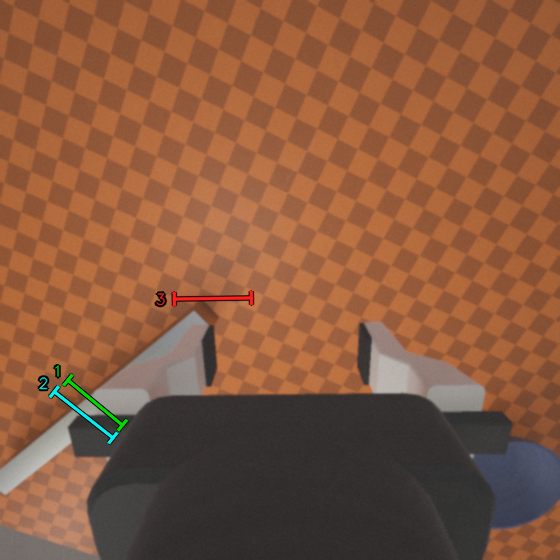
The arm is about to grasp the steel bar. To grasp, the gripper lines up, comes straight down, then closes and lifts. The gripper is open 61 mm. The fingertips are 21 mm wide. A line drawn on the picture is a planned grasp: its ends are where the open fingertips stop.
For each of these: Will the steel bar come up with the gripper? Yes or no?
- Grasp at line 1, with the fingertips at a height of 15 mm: Yes
